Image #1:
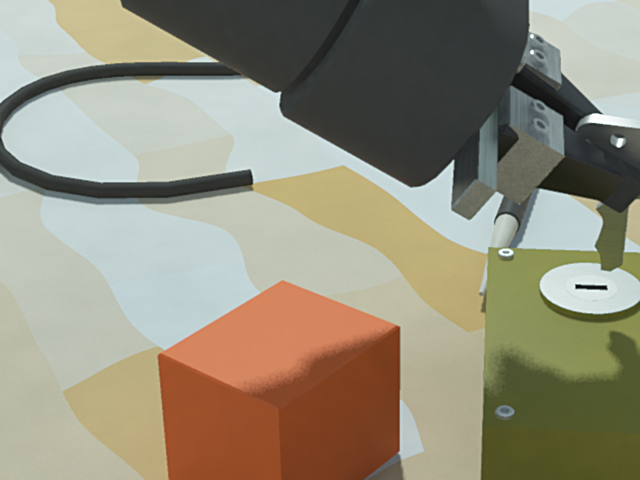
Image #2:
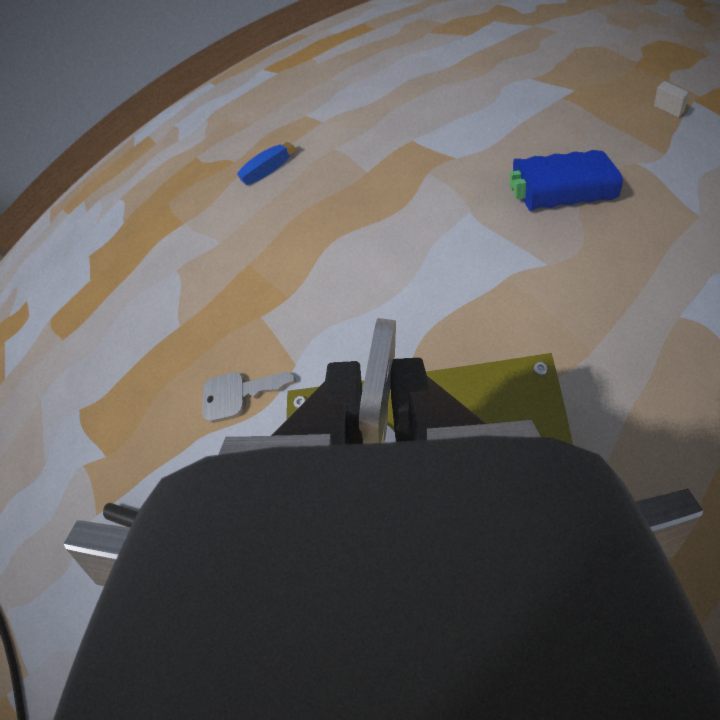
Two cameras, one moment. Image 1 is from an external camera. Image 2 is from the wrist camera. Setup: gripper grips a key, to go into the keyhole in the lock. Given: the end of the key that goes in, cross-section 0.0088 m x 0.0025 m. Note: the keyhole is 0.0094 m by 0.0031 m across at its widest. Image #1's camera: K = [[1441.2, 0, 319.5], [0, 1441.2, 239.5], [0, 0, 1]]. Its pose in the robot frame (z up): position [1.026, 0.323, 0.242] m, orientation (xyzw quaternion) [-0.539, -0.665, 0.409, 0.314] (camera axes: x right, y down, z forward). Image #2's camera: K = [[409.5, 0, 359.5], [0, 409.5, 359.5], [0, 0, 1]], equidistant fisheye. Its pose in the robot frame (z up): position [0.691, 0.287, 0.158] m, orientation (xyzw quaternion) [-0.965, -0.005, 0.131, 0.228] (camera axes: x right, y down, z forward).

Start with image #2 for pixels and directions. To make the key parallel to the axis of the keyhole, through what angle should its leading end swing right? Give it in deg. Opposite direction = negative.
11

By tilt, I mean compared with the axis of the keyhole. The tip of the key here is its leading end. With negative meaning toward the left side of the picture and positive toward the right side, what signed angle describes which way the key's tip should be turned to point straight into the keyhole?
+11°

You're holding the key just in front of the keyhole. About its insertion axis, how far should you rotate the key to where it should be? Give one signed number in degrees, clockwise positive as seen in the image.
-12°

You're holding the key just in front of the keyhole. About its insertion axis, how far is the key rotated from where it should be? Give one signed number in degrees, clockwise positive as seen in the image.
+12°

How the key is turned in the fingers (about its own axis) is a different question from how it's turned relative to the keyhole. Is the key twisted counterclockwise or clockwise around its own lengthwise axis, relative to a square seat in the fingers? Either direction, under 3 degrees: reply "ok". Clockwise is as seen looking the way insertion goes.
clockwise

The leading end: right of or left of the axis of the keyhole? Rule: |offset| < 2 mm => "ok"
right

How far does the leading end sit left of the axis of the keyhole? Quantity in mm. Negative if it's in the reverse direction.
-10

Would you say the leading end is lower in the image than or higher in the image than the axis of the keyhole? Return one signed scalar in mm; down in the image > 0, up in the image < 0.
-3

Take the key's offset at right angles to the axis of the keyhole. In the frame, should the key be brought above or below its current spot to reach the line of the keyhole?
Below
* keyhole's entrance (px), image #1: (591, 287)
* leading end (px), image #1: (606, 268)
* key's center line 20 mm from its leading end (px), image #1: (611, 211)
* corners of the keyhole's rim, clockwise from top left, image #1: (574, 284), (607, 285), (608, 290), (575, 289)
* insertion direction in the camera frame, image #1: [0.02, 0.88, 0.47]
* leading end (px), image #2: (381, 437)
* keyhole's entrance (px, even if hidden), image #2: (358, 459)
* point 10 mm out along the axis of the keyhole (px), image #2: (349, 452)
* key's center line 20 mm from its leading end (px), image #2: (380, 414)
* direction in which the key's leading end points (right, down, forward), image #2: [0.06, 0.46, 0.89]
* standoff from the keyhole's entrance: 12 mm
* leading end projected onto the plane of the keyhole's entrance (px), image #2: (388, 447)
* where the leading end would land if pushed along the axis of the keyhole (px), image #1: (603, 305)

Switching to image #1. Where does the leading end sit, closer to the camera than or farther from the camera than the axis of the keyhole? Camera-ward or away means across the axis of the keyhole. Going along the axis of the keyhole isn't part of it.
closer
